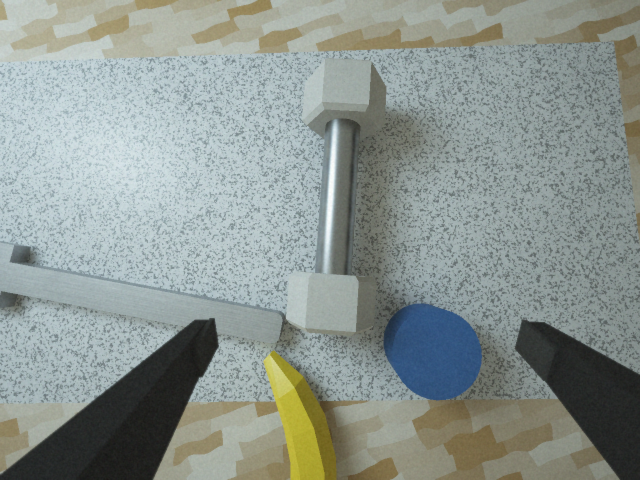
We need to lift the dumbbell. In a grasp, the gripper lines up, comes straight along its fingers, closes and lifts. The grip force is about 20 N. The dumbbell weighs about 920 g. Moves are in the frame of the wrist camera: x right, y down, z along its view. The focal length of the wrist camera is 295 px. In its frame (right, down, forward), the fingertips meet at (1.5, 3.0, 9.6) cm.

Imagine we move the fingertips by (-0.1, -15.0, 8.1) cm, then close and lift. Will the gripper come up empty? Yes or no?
Yes

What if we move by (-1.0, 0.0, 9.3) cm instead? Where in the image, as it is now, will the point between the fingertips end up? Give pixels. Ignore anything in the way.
(327, 287)

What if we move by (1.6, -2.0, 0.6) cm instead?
(410, 270)

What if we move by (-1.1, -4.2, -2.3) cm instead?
(335, 192)

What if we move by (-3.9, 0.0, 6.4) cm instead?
(274, 295)

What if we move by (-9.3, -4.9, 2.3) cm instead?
(126, 192)

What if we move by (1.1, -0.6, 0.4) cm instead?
(396, 310)
